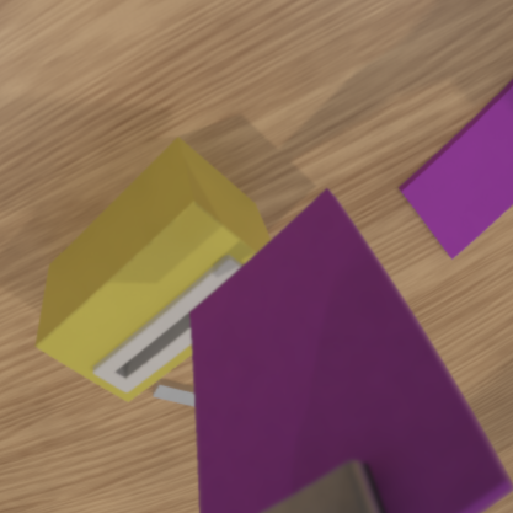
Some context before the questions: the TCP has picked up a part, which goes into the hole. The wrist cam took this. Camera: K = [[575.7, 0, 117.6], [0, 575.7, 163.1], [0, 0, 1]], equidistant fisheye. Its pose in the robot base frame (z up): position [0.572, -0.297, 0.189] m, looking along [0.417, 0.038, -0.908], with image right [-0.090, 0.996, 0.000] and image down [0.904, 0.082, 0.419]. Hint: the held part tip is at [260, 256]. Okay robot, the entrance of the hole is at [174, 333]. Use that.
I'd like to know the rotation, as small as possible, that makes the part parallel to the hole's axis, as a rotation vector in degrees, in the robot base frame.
[-5, 5, 0]
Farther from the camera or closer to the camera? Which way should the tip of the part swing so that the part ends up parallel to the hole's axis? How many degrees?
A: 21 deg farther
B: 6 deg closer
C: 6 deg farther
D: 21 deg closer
B
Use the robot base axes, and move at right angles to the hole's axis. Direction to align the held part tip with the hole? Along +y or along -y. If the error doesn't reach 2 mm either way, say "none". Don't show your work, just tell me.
-y
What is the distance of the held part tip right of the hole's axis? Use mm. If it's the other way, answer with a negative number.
29
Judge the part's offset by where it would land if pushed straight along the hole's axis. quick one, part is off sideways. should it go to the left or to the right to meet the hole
to the left
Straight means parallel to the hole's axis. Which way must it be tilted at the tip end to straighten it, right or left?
left
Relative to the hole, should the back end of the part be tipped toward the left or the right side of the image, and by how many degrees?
Toward the right side, 3 degrees
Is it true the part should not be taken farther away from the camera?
No
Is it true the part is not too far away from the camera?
Yes
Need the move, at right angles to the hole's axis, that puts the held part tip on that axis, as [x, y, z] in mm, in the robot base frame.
[40.9, -16.1, 0.0]
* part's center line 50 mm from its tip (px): [297, 380]
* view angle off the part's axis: 30 deg
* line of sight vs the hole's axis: 42 deg
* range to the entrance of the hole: 18.6 cm
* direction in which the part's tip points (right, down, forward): [0.07, -0.33, 0.94]
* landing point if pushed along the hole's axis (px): [249, 227]
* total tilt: 7 deg
